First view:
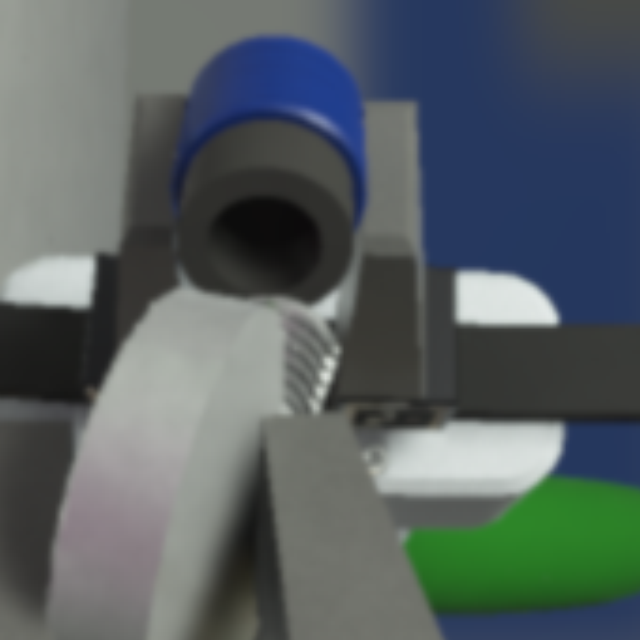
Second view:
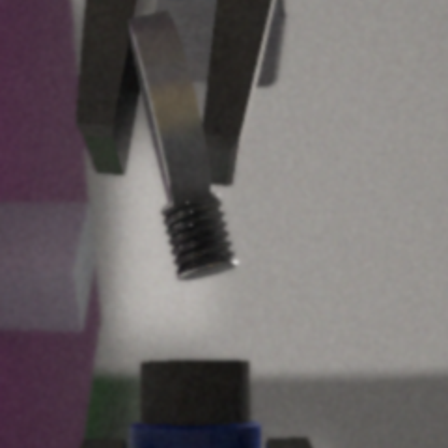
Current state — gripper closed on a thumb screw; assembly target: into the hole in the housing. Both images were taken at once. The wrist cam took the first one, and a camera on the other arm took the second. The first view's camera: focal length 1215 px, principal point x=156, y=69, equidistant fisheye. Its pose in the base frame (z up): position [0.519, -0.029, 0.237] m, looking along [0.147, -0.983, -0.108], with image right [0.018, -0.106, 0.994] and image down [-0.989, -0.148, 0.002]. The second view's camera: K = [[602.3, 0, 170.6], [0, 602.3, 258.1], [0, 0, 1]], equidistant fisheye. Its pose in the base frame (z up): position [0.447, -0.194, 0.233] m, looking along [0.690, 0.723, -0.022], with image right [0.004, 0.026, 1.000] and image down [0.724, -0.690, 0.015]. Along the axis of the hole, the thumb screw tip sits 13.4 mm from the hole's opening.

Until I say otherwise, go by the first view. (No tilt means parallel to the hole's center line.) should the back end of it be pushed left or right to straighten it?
right
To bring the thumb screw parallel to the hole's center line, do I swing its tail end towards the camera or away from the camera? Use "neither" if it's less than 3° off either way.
Towards
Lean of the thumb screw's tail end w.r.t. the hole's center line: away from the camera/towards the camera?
Away
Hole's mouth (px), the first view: x=264, y=245
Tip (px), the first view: x=281, y=340
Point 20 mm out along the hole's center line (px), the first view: x=252, y=385
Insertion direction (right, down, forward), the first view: [0.12, -0.42, 0.90]
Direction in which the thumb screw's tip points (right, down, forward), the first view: [0.34, -0.47, 0.81]
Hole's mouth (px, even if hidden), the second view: x=195, y=362
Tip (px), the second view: x=207, y=273
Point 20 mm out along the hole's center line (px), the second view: x=193, y=232
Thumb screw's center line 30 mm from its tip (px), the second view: x=162, y=96
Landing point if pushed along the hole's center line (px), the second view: x=209, y=362
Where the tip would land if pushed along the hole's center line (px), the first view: x=286, y=250
